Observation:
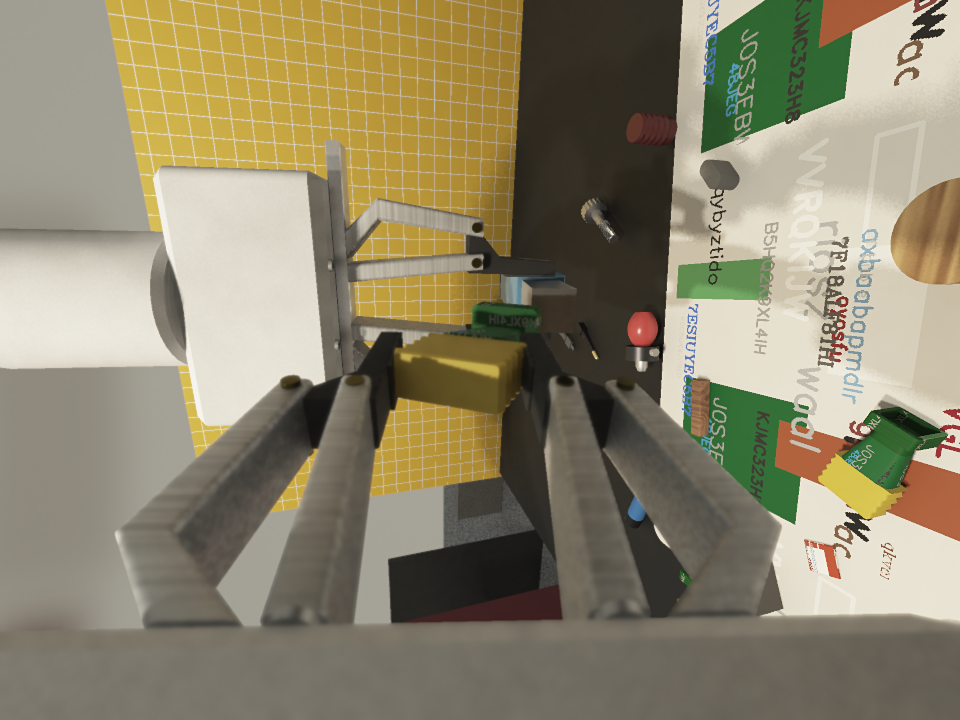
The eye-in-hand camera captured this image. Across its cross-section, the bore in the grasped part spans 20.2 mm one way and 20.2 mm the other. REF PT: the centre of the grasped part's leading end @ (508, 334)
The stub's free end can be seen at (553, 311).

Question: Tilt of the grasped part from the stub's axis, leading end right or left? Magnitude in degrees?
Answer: 23 degrees right
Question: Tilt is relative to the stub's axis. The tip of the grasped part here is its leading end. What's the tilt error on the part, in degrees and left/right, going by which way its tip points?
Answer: 23° right
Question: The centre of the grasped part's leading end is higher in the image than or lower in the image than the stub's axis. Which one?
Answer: Lower
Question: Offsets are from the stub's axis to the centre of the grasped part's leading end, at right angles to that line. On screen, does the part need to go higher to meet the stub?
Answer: Yes
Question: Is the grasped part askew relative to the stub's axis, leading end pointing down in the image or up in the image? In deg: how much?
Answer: 0 degrees
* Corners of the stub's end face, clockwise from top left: (532, 288), (576, 289), (573, 332), (529, 332)
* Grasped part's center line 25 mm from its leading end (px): (487, 350)
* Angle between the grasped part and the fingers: 25 degrees
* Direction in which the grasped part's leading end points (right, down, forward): [0.35, -0.27, 0.90]
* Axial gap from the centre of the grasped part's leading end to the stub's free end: 12.6 mm
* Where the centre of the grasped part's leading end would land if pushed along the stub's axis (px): (505, 327)
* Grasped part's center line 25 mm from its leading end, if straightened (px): (516, 352)
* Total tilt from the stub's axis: 23 degrees
